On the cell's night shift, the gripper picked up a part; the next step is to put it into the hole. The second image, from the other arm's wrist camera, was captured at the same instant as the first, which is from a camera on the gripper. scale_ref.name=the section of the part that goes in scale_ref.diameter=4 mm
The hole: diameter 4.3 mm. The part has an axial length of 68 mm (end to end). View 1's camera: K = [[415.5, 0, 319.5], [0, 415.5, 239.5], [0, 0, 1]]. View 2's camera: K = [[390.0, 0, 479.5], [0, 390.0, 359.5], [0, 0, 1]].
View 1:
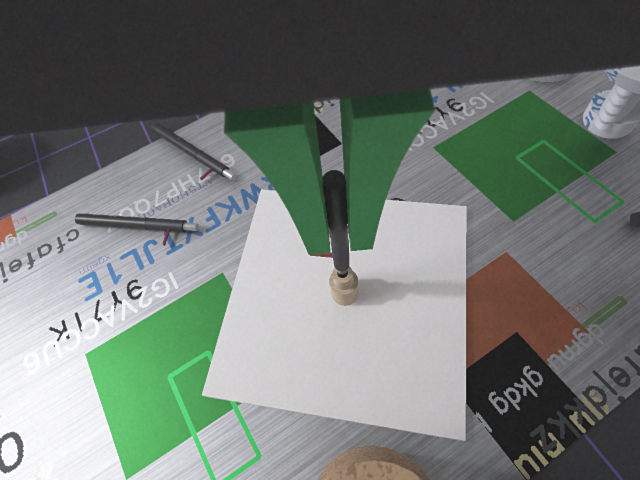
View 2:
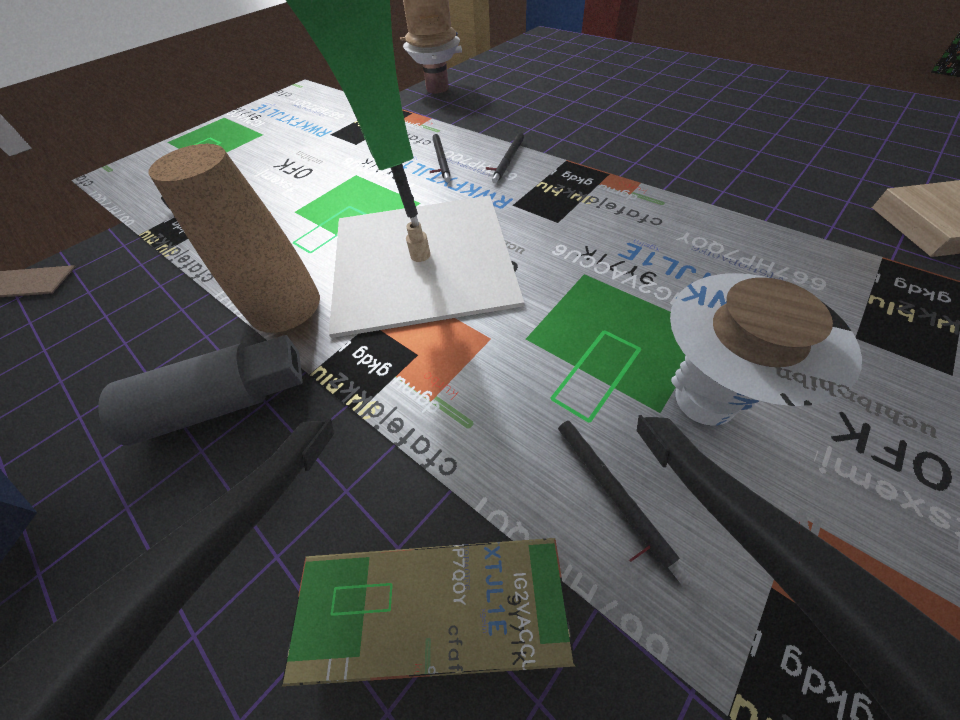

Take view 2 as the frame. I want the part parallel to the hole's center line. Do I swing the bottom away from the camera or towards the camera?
Towards

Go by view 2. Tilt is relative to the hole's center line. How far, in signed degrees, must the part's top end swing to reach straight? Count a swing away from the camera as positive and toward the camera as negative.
+1.5°

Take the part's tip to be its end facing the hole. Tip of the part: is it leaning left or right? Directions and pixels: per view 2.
Right.

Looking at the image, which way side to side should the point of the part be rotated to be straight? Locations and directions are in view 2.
Left
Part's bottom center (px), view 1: (342, 269)
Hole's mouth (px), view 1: (342, 273)
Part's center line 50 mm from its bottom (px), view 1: (336, 211)
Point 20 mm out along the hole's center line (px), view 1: (339, 250)
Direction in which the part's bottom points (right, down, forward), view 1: [0.08, 0.41, 0.91]
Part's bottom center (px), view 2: (415, 224)
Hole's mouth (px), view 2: (413, 225)
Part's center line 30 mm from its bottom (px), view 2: (399, 174)
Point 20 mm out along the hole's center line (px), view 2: (405, 192)
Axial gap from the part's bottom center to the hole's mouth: 0.3 mm
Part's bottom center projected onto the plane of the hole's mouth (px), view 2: (415, 224)
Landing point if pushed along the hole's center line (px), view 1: (342, 270)
